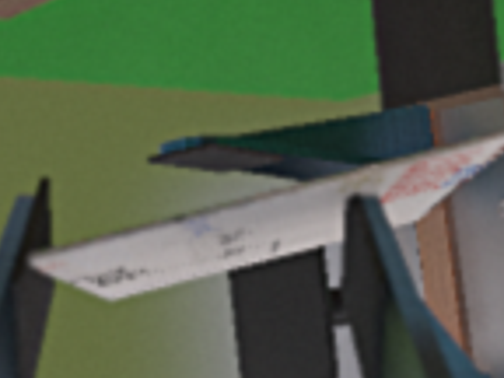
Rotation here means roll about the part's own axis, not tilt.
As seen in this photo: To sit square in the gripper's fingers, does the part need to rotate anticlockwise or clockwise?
clockwise
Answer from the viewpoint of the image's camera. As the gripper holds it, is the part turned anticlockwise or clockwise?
anticlockwise
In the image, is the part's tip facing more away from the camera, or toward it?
away
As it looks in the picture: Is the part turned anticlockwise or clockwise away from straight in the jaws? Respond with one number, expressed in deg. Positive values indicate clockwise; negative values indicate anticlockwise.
-14
